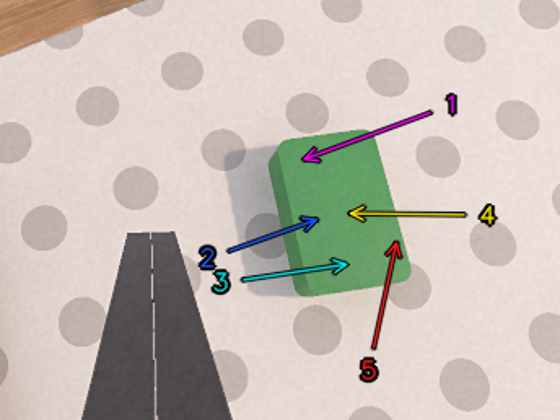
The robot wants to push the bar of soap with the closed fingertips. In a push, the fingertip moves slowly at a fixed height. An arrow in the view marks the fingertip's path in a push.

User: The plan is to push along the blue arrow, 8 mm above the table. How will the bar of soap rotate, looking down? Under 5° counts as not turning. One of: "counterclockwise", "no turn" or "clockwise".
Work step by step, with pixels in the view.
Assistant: The push goes from [228, 251] to [316, 219].
In the view, it goes mostly right.
The center of mass is at [334, 213].
The push's line passes through the center of mass.
Pushing right, through the center of mass, slides it with almost no turn.
Answer: no turn
